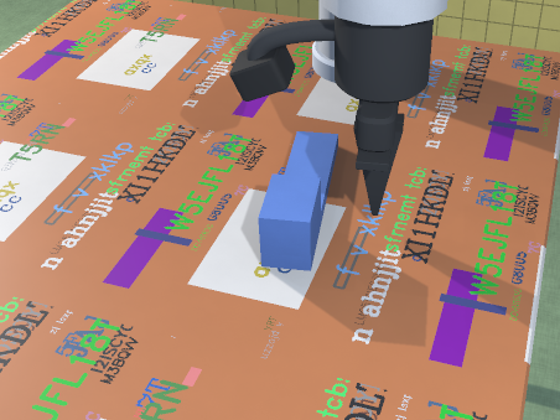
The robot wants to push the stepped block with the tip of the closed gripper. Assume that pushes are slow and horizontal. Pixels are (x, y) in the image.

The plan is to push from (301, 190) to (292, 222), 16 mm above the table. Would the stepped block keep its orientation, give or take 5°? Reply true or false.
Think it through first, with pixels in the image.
In the image, it goes mostly down.
The center of mass is at (298, 202).
The push's line passes through the center of mass.
Pushing down, through the center of mass, slides it with almost no turn.
Answer: true
